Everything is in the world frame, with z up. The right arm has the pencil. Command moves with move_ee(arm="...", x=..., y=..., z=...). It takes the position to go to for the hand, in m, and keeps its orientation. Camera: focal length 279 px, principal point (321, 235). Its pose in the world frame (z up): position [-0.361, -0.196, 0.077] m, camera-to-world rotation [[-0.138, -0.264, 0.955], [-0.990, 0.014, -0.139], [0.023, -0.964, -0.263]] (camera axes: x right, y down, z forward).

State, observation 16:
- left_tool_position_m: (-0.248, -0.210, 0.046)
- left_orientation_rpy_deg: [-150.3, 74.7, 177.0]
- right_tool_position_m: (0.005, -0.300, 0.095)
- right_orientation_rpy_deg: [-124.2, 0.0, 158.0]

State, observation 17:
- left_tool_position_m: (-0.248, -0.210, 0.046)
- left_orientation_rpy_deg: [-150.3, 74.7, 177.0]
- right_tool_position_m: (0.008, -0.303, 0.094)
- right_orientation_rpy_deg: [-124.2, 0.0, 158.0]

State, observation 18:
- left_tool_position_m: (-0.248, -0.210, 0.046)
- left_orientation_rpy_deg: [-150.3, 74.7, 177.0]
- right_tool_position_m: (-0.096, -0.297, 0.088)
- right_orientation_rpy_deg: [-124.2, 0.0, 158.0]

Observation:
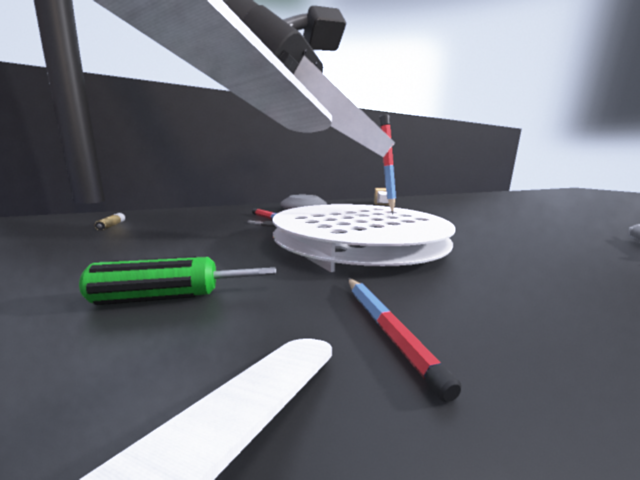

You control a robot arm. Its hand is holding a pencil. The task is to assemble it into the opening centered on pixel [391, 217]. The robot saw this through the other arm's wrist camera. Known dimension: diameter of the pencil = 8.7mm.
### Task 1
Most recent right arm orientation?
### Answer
[-124.2, 0.0, 158.0]
